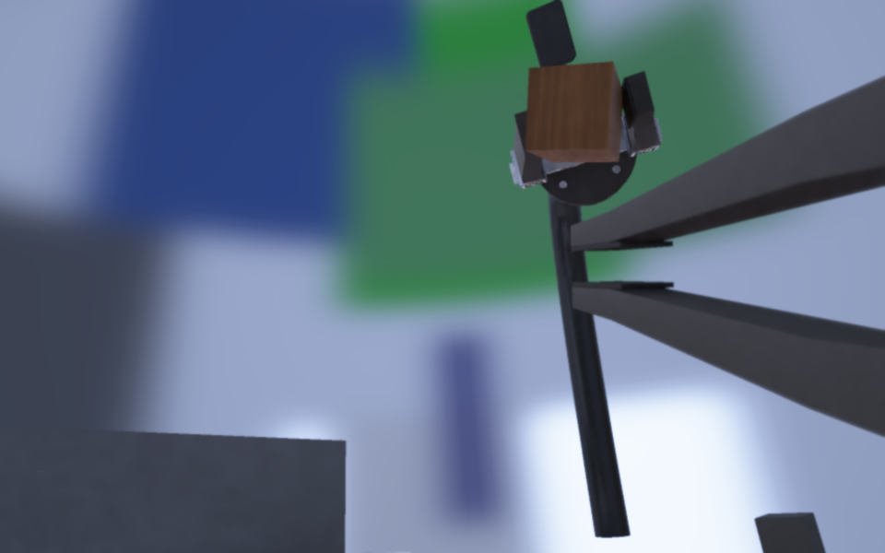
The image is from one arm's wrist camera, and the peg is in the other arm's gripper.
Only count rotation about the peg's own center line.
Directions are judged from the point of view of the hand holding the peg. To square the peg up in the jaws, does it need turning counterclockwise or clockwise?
Clockwise

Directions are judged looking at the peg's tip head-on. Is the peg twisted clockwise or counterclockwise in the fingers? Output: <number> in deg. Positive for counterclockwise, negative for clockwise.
-17
